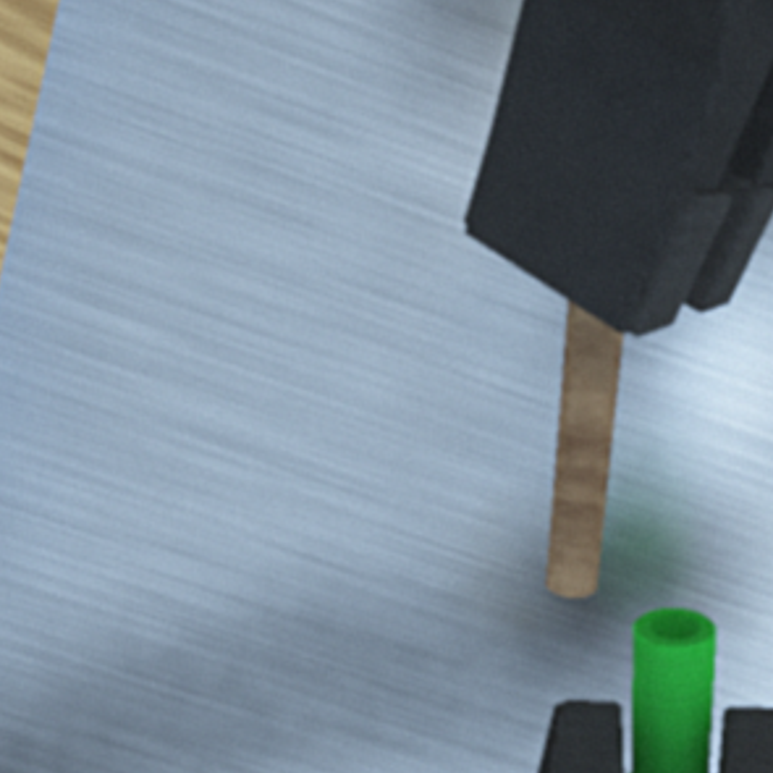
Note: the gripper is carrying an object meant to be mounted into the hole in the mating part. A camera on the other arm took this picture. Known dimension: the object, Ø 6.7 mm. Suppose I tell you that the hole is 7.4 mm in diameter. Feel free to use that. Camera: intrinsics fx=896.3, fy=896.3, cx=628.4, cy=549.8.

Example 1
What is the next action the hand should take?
Swing the object's rear end 6 deg to the left, pivoting on its tip. Shift the object 13.9 mm to the right and 5.4 mm further from the camera. Then guide it straight in.

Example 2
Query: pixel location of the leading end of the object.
(571, 584)

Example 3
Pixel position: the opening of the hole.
(674, 626)

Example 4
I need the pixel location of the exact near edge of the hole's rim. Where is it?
(676, 639)

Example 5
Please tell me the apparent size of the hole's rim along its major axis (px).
53 px

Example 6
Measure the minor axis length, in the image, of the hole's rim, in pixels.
26 px

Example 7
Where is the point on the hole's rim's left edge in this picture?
(648, 626)

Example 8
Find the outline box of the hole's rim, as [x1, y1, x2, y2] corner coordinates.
[648, 613, 701, 639]

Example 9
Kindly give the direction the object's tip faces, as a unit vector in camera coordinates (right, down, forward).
[-0.11, 0.90, 0.43]

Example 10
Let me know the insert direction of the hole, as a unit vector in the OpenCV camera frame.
[0.00, 0.91, 0.41]

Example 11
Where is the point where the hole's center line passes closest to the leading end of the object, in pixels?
(676, 567)
